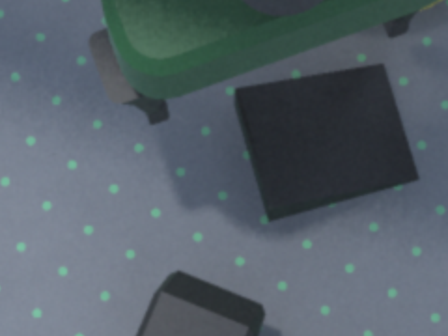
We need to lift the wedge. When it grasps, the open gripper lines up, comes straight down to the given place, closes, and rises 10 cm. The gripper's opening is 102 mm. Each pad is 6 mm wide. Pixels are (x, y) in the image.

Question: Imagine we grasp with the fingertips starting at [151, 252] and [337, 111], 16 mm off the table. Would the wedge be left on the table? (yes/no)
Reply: yes
